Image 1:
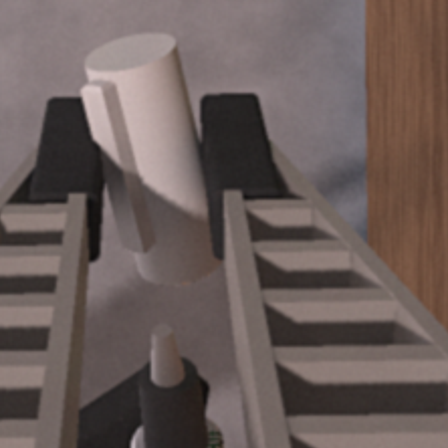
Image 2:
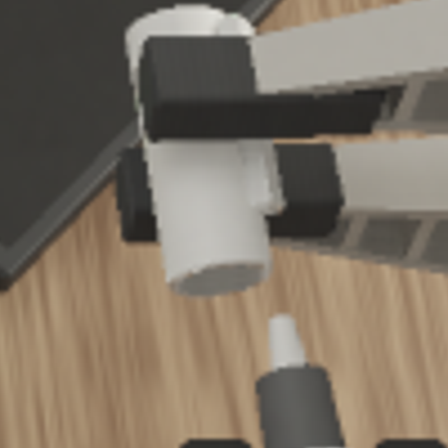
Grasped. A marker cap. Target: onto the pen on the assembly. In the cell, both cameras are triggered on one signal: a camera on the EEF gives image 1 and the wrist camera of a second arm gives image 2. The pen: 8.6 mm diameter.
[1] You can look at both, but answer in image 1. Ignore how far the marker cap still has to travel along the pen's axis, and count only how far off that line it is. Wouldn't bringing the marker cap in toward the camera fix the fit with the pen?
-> Yes
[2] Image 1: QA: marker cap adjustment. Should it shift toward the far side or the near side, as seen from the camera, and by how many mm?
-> Near side, 5 mm
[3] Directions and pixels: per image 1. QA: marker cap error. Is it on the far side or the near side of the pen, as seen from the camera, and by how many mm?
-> Far side, 5 mm
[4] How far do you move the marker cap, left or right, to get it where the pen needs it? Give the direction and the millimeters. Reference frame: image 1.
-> 4 mm left
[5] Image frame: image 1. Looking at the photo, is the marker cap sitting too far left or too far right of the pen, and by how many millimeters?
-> Too far right, 4 mm
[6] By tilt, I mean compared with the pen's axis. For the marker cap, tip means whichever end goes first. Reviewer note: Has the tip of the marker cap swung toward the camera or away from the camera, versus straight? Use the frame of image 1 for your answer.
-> The tip has swung 2° toward the camera.
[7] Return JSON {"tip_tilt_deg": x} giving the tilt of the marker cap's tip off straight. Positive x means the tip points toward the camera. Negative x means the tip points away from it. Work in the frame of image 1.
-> {"tip_tilt_deg": 2}
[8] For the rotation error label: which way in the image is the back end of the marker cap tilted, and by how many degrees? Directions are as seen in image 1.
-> Left, 6°
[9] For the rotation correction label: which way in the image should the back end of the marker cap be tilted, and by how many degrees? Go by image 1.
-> Right, 6°
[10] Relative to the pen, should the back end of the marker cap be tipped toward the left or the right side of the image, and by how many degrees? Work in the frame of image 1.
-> Toward the right side, 6 degrees
